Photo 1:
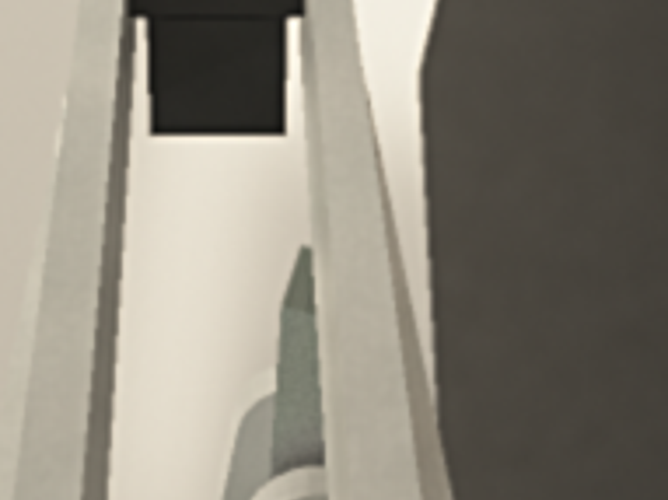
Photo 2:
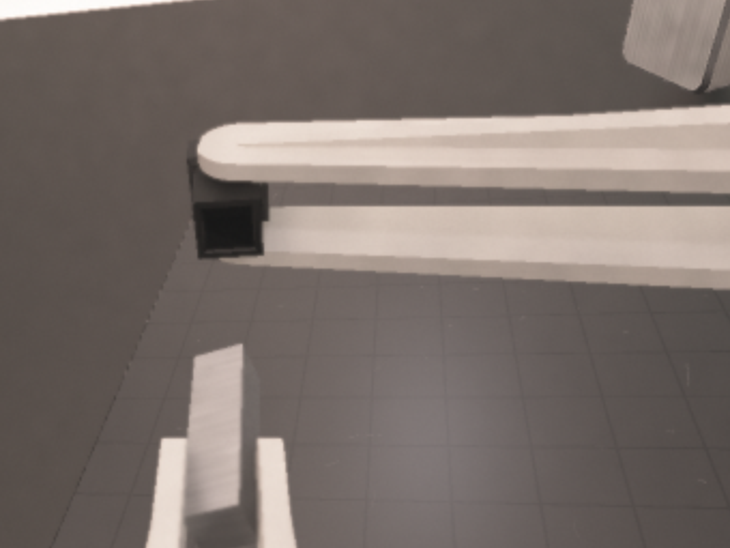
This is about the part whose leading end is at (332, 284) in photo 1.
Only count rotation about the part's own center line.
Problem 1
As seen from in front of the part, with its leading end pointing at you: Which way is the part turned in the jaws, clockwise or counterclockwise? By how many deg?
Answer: clockwise, 21 deg
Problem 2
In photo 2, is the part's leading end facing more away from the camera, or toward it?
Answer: away
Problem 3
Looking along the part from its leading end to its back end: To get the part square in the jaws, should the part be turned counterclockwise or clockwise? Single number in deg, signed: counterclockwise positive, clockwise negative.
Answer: 21
